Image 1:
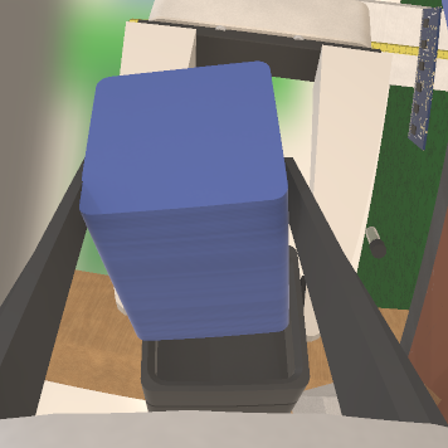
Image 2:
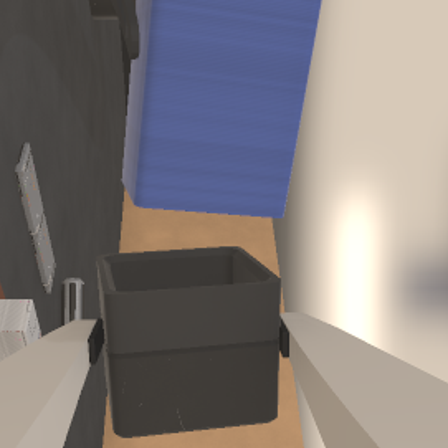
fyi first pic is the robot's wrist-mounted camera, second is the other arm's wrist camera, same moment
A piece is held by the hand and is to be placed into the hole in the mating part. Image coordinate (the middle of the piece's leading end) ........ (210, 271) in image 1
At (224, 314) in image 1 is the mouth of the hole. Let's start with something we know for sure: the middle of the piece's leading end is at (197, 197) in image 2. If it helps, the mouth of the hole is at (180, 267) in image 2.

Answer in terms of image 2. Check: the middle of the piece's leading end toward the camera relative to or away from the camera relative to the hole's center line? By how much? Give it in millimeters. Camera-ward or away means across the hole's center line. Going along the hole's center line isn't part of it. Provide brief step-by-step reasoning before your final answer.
Image 2: leading end at (197, 197), hole at (180, 267)
Image 1: leading end at (210, 271), hole at (224, 314)
Let g be the gap along the axis, d the offset away from image 2's camera, and s the offset to the right in image 2
s ≈ 5.2 mm
In image 2 it looks 19.3 mm out along the axis: 0.97 g + 0.24 d = 19.3
In image 1 it looks 11.2 mm out along the axis: 0.4 g - 0.92 d + 0.03 s = 11.2
Solving: g = 20.6 mm, d = -3.0 mm
Answer: 3.0 mm toward
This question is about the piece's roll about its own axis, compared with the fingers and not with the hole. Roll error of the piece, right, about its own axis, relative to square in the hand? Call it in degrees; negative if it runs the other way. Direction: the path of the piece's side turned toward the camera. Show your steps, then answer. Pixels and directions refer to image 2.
Across its leading end, its midline runs from (127, 191) to (264, 202)
Square in the fingers, that would run from (127, 191) to (264, 203)
So it's rolled about 0°
Answer: 0
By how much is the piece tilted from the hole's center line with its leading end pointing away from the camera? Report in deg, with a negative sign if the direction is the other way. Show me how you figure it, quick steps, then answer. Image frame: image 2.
If it were straight, the piece would be seen about 82° from end-on
It's seen about 80° from end-on
Its tail end leans 82 - 80 = 2° toward the camera, so its leading end points away from the camera
Answer: 2
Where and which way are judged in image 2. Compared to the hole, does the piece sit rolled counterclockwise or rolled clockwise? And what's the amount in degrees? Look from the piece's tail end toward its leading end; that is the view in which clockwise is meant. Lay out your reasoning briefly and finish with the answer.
Across its leading end, its midline runs from (127, 191) to (264, 202)
Matched to the hole, that would run from (127, 191) to (264, 203)
So it's rolled about 0°
Answer: 0°
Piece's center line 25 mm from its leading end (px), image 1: (199, 218)
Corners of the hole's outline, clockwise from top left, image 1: (157, 256), (285, 254), (296, 376), (153, 378)
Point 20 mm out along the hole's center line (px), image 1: (227, 285)
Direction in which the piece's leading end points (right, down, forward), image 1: [0.13, 0.72, 0.68]
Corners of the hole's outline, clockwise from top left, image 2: (108, 256), (230, 248), (266, 279), (117, 290)
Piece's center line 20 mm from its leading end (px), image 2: (206, 123)
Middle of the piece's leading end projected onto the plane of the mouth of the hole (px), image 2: (198, 269)
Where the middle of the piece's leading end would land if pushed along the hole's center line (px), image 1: (208, 303)
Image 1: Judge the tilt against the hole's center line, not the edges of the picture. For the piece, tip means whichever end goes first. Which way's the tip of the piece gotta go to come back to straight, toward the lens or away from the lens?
Away
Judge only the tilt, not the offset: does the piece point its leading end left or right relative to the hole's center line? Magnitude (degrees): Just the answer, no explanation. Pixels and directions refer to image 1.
8° right
